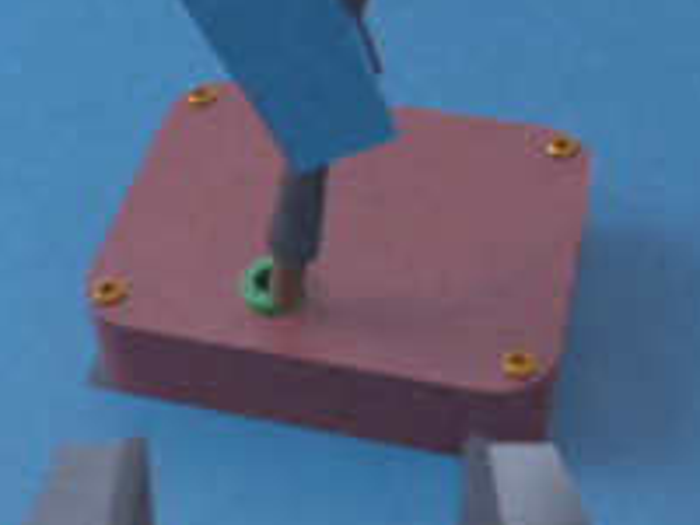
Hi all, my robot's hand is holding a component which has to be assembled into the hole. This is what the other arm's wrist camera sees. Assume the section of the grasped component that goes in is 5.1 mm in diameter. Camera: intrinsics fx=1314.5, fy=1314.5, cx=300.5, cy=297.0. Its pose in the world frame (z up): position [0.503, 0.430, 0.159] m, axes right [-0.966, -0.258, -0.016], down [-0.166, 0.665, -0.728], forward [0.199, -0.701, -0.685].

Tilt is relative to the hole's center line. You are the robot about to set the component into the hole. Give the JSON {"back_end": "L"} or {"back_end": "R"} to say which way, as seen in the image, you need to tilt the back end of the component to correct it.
{"back_end": "L"}
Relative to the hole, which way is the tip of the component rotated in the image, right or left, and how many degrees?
Left, 9 degrees
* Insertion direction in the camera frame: [0.04, 0.65, 0.75]
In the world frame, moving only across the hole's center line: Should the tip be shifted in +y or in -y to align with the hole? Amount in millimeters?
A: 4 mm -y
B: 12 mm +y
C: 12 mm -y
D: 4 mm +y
A
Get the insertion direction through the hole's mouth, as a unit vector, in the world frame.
[0.00, -0.10, -0.99]
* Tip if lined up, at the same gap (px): (272,277)
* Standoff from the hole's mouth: 0 mm
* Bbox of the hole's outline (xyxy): [253, 266, 290, 294]
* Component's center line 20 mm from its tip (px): (299,205)
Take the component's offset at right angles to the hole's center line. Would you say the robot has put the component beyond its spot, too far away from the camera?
No
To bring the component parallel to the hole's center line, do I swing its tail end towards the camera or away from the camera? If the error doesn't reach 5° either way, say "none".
none
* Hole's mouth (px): (272,280)
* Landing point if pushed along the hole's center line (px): (284,301)
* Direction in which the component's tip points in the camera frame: [-0.12, 0.66, 0.74]
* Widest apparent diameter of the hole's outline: 37 px
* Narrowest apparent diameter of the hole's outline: 28 px
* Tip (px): (284,299)
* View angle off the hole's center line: 42°
